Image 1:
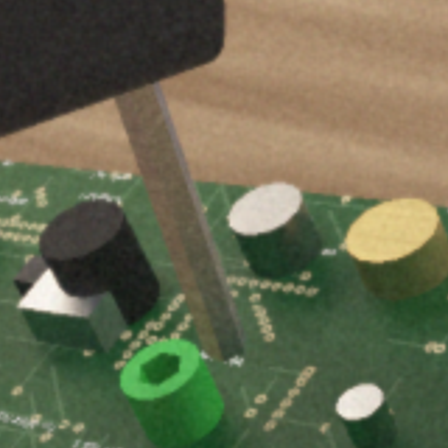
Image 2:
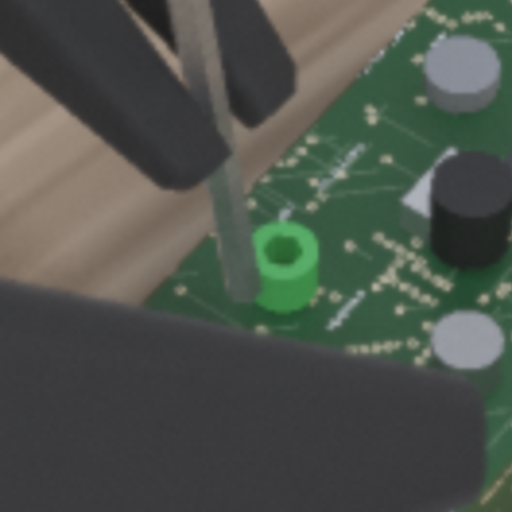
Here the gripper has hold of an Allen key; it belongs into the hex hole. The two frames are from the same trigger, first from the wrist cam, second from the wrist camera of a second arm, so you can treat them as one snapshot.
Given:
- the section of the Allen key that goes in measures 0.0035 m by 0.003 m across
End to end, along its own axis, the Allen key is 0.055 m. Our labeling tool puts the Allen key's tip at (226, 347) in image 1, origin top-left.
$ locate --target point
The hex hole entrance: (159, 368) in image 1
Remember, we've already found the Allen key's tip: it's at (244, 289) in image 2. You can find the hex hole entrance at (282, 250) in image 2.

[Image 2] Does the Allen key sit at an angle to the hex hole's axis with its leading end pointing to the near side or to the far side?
far side
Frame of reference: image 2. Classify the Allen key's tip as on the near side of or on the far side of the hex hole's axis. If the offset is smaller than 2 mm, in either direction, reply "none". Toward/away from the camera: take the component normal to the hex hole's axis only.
near side
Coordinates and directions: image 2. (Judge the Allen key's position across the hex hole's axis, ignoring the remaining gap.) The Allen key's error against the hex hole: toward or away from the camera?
Toward
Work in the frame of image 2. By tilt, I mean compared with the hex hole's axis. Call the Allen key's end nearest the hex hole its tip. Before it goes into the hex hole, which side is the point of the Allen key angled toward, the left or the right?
It's angled toward the right.
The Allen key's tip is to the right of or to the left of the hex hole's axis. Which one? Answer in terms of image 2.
left
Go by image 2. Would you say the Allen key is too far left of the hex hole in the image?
Yes
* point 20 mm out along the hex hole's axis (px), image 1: (58, 169)
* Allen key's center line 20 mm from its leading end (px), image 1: (156, 146)
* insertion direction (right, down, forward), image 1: [0.40, 0.82, 0.40]
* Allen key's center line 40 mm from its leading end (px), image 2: (197, 46)
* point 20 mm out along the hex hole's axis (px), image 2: (283, 114)
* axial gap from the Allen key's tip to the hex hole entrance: 2.6 mm
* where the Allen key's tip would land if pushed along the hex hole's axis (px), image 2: (244, 306)
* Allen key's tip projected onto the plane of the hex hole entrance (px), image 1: (238, 372)
